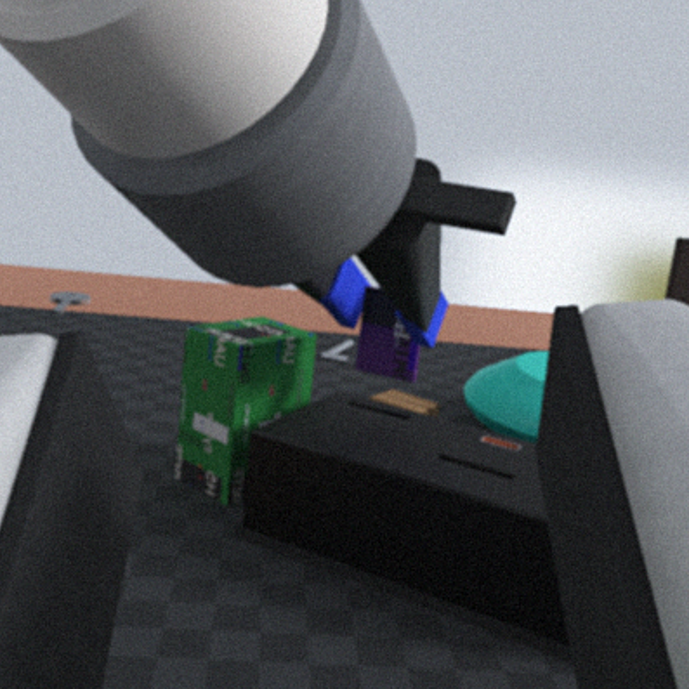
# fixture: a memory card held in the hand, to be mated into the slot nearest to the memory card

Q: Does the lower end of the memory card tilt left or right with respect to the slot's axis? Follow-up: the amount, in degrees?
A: 0°
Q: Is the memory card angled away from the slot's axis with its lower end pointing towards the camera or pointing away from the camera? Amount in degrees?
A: 3° towards
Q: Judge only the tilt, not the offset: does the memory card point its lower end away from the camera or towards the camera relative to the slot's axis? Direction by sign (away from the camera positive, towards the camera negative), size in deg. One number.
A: -3
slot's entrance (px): (376, 409)
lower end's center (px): (384, 376)
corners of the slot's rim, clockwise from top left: (343, 402), (348, 400), (409, 416), (405, 419)
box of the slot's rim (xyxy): [343, 400, 409, 419]
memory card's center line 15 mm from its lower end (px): (389, 336)
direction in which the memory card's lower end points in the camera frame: [-0.11, 0.98, 0.17]
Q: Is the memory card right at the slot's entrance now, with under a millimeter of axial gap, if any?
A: no
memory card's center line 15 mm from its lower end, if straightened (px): (389, 336)
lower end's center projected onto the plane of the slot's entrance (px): (380, 409)
